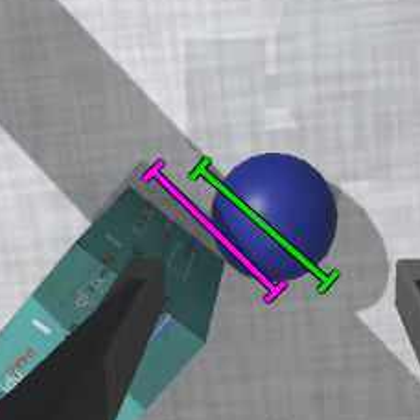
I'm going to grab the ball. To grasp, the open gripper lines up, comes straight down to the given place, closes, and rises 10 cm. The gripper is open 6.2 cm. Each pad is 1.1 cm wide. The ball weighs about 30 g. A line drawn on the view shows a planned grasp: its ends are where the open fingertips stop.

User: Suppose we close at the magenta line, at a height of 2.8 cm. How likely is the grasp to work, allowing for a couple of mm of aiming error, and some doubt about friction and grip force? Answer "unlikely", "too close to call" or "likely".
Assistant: unlikely
